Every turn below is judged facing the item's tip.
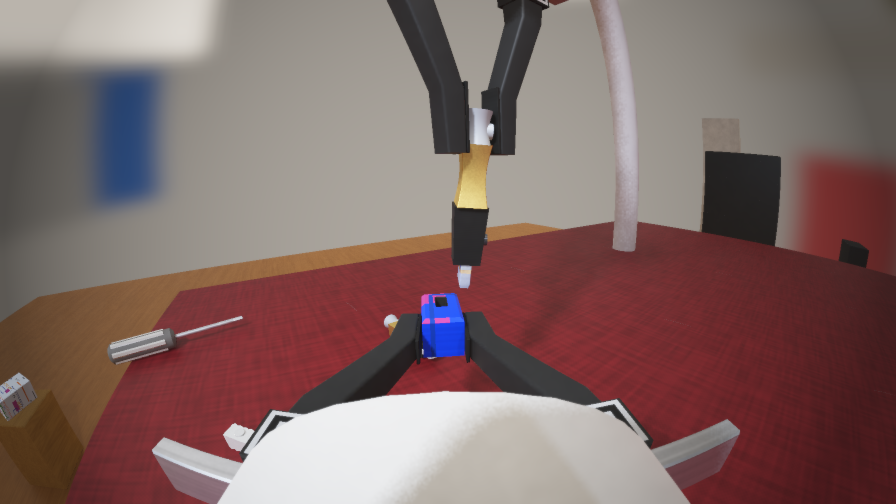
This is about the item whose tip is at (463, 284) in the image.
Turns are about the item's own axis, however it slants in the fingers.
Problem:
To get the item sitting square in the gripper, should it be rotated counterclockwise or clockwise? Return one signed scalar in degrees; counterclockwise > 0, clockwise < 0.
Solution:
-30.4
